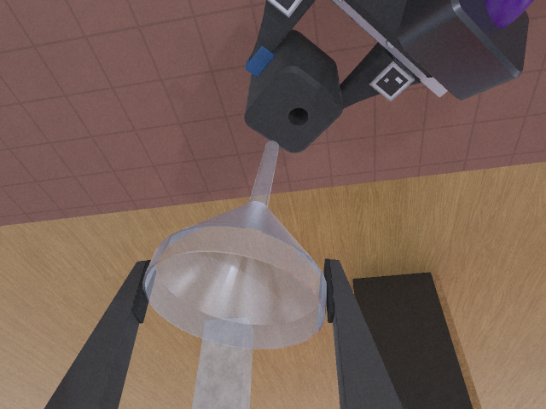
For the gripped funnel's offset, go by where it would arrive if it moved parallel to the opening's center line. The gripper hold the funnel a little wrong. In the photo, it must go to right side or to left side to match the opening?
Right side

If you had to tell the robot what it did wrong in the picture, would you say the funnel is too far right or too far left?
I'd say it's too far left.

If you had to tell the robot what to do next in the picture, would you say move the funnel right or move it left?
I'd say move it right.

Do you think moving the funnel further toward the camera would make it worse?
No

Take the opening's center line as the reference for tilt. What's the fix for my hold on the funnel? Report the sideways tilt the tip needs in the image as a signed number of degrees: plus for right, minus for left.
-6°
